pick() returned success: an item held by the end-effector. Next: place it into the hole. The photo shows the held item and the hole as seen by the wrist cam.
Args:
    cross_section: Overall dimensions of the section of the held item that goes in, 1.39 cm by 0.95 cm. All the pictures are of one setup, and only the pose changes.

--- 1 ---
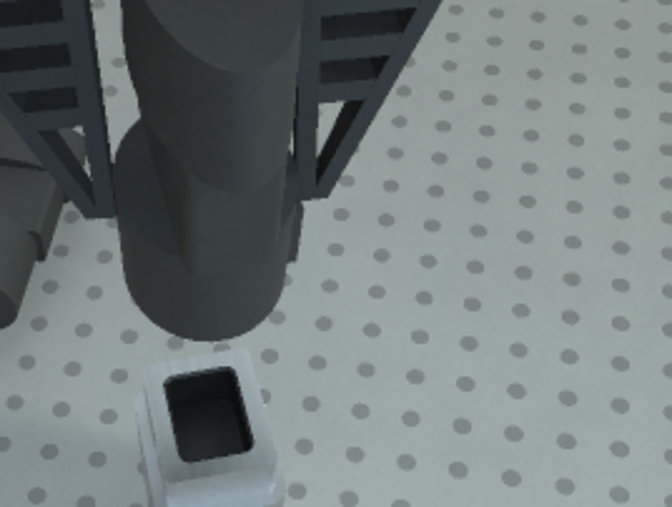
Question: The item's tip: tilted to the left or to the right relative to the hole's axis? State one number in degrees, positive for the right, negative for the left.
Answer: -0.8
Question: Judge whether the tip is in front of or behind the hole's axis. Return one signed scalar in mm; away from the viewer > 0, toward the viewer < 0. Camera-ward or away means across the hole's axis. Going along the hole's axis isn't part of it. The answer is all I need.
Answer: +2.7

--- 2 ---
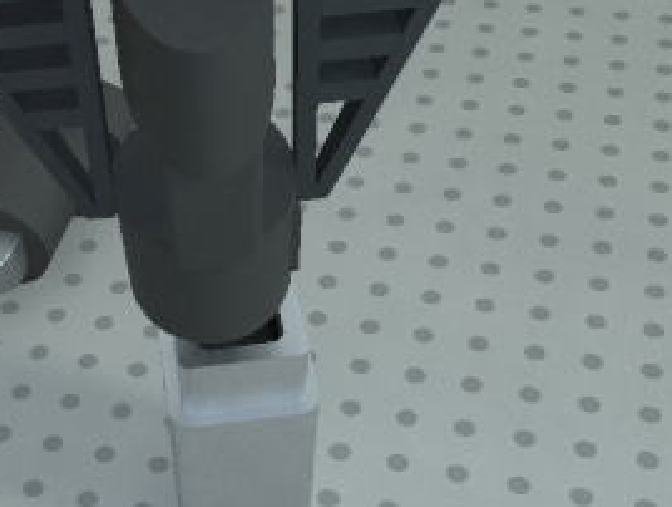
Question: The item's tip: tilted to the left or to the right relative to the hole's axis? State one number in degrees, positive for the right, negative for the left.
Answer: +0.7
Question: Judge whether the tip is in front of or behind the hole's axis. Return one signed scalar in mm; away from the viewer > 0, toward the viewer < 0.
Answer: -3.3

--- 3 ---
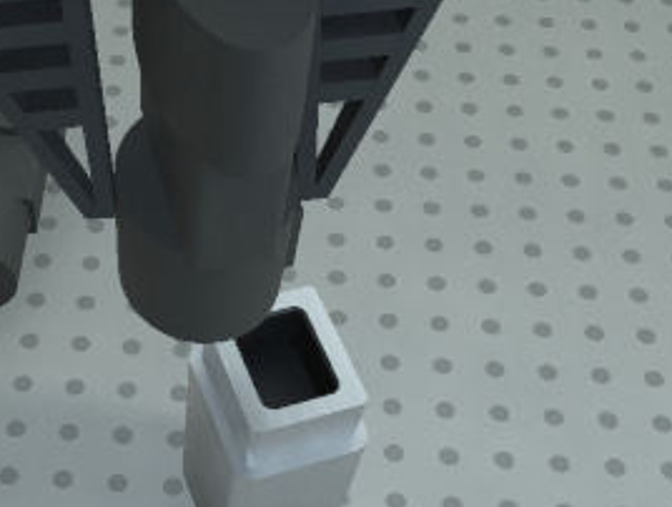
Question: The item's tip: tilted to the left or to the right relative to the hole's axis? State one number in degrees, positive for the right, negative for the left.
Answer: -0.3

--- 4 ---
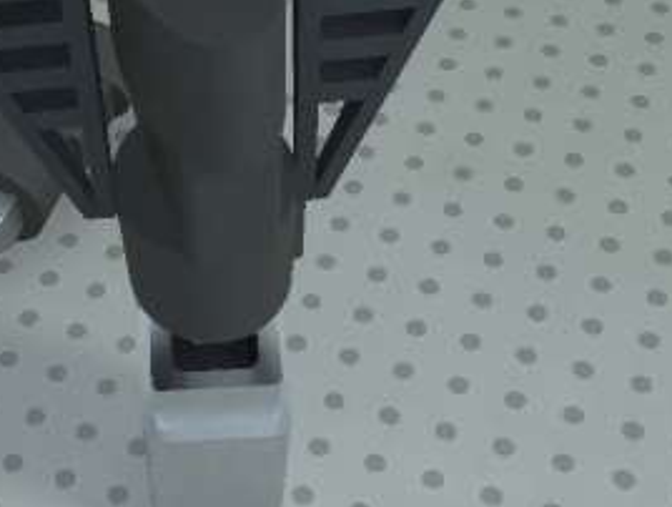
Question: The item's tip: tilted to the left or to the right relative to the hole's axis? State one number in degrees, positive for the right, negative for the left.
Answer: +2.1
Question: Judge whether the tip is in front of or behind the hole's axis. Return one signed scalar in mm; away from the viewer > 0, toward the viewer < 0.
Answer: 0.0

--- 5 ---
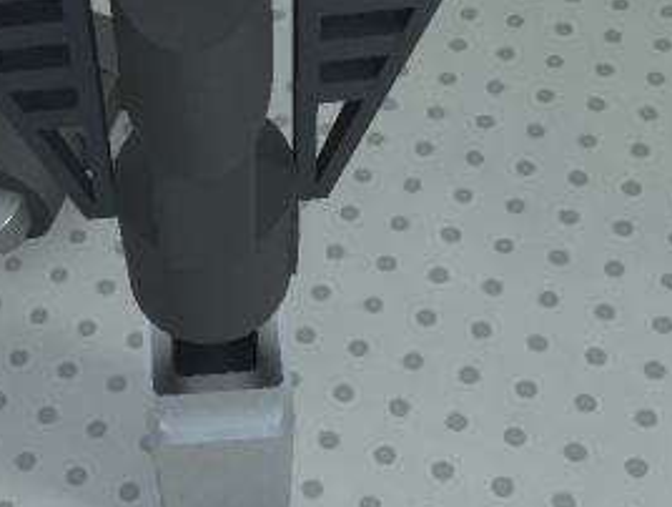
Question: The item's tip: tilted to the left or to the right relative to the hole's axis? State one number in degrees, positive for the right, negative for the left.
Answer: 0.0
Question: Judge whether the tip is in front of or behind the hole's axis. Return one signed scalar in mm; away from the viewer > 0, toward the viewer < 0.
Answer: 0.0

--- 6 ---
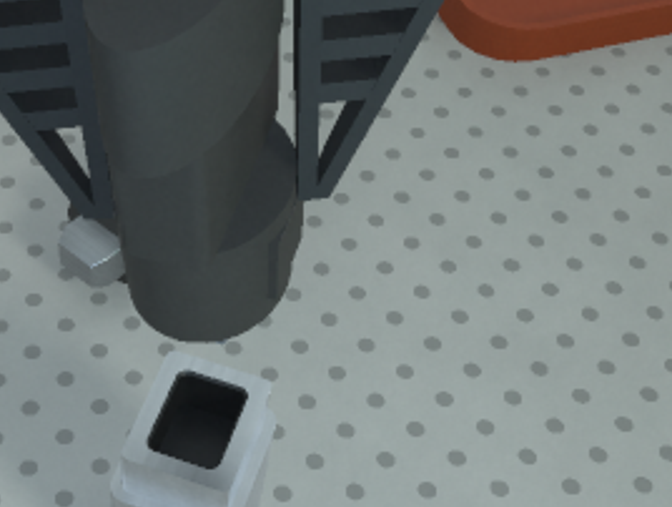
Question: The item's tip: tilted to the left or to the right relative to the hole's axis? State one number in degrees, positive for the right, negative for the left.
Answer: +5.6
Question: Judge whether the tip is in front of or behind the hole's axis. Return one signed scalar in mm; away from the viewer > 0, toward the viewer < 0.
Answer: +2.3

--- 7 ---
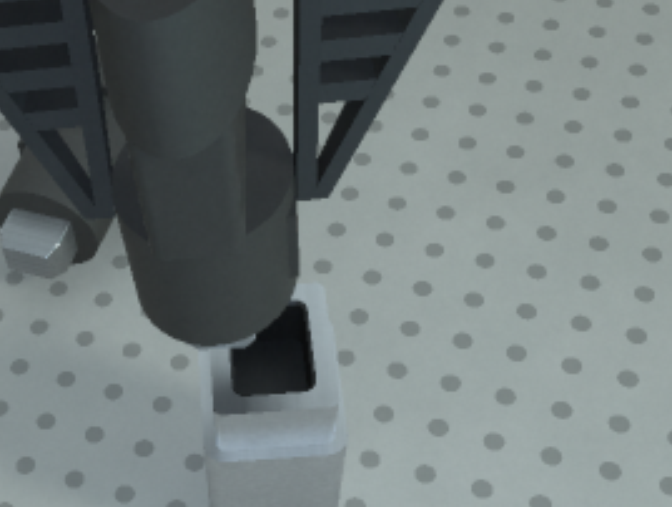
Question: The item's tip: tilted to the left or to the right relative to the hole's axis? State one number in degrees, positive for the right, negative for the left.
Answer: +3.7
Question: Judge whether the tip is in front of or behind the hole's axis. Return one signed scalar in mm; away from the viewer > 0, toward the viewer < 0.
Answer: -2.8
